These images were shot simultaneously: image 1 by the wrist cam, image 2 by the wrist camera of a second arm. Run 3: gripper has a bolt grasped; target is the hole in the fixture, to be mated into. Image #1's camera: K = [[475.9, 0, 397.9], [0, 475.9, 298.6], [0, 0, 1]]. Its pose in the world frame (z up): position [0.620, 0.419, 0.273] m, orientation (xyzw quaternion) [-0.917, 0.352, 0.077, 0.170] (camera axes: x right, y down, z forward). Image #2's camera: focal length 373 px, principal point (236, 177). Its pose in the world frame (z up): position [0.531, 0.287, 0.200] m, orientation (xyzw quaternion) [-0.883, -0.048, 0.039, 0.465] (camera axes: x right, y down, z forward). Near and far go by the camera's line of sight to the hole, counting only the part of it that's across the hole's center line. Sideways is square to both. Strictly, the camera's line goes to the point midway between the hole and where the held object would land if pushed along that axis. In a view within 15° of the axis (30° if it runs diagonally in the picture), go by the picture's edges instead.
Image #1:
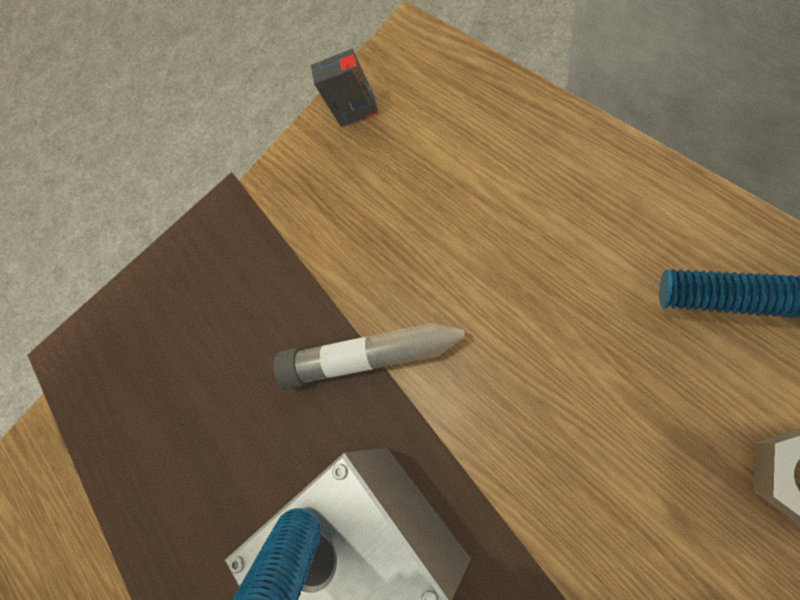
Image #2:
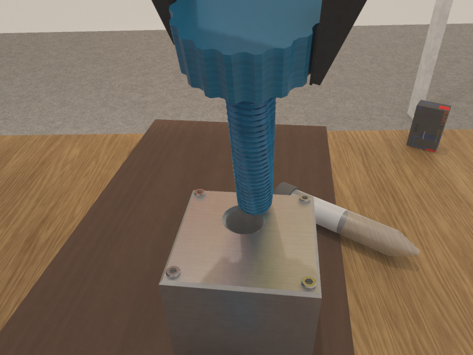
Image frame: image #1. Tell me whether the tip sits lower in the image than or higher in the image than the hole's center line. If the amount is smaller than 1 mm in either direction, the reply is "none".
higher

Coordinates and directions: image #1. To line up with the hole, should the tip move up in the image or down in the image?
down

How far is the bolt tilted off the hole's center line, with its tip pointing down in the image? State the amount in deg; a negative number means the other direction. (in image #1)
-20

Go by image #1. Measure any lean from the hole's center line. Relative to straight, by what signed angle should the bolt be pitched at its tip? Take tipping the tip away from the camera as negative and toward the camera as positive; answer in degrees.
+5°
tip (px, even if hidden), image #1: (298, 529)
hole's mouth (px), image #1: (310, 560)
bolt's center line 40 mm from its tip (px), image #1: (271, 588)
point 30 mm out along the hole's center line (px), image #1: (274, 581)
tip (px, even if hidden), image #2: (254, 200)
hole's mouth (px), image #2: (244, 218)
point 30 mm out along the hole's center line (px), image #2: (243, 172)
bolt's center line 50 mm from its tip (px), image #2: (252, 142)
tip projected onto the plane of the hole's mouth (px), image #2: (254, 205)
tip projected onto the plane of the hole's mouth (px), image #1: (302, 528)

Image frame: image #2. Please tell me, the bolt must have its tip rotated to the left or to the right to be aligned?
To the left.

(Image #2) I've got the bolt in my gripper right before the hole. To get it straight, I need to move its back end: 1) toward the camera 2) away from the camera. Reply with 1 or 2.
2

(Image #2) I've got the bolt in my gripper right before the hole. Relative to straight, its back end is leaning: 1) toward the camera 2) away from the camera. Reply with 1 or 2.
1
